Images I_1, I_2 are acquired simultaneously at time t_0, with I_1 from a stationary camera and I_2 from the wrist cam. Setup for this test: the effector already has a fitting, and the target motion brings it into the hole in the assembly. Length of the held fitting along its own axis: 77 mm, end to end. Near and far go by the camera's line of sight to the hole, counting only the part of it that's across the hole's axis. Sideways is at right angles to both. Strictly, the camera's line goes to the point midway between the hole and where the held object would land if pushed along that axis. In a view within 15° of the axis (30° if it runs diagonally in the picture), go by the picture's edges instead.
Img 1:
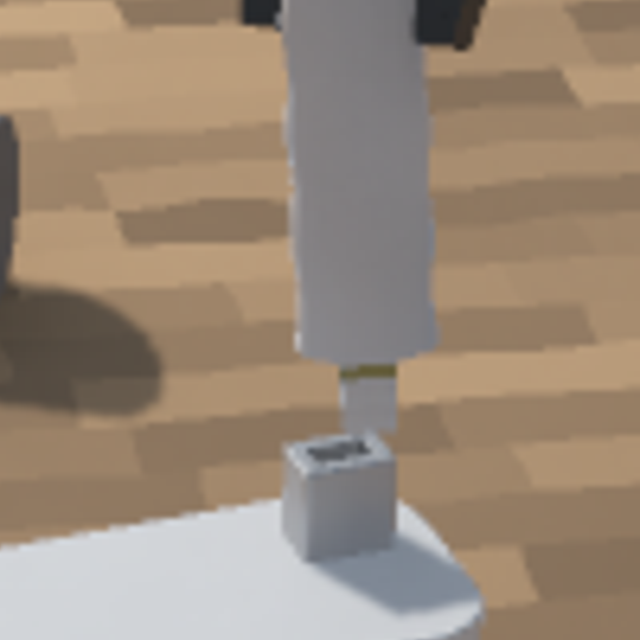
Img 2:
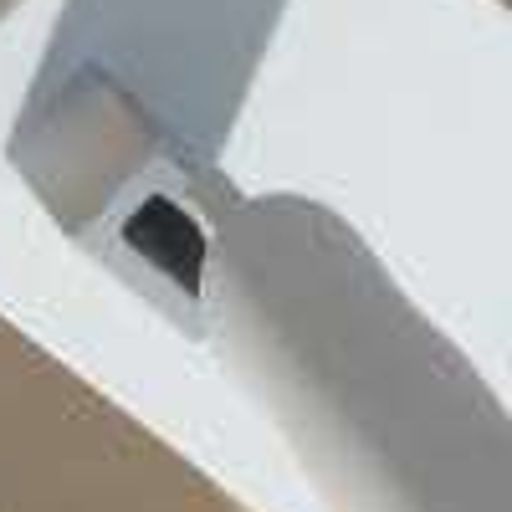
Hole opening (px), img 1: (340, 450)
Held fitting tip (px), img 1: (370, 427)
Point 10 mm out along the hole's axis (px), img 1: (342, 380)
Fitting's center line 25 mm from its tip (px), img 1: (363, 248)
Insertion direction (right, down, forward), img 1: [0.03, 0.91, 0.40]
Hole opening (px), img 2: (180, 247)
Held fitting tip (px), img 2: (220, 217)
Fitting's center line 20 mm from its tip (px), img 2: (358, 386)
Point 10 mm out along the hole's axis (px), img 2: (240, 320)
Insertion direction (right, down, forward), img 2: [-0.50, -0.35, 0.79]
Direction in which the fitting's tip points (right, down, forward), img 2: [-0.51, -0.40, 0.76]
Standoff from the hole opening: 4.7 mm
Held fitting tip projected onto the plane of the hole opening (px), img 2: (193, 184)
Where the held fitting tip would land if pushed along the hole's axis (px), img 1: (369, 461)
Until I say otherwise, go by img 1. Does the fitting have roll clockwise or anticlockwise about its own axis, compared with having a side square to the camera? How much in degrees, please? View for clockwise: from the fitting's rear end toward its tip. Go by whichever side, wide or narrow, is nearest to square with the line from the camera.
Hard to tell from this view: probably between 30° clockwise and 22° anticlockwise. I'd look again from closer, or from another side.
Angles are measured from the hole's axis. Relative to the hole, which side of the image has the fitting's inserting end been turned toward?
Right
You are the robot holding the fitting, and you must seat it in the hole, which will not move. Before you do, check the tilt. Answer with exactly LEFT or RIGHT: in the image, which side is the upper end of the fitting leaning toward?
LEFT
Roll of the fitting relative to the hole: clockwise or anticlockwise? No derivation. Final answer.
Clockwise
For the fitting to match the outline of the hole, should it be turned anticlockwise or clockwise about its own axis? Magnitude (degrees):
Anticlockwise, 19°
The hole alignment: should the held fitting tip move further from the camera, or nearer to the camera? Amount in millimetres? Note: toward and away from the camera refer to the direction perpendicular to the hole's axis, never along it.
Further, 2.1 mm
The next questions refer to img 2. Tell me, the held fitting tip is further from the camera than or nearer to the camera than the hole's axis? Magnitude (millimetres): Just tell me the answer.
Nearer, 2.9 mm
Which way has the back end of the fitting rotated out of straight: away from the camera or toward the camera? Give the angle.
Away from the camera, 4°
